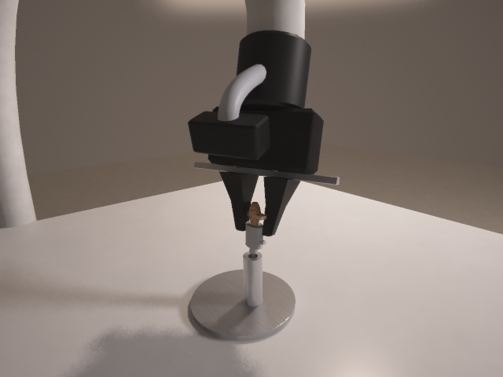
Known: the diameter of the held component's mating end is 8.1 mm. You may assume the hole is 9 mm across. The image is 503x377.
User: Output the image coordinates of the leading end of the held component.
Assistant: (253, 252)

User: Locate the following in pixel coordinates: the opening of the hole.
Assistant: (252, 255)

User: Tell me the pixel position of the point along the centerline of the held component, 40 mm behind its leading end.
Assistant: (254, 209)

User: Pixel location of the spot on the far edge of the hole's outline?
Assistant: (252, 253)

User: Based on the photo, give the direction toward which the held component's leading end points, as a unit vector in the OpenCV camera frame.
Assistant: [-0.02, 0.97, 0.26]

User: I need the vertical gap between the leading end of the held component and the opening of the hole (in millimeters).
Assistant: 4.1 mm

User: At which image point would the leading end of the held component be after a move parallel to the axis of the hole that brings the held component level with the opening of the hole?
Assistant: (253, 256)
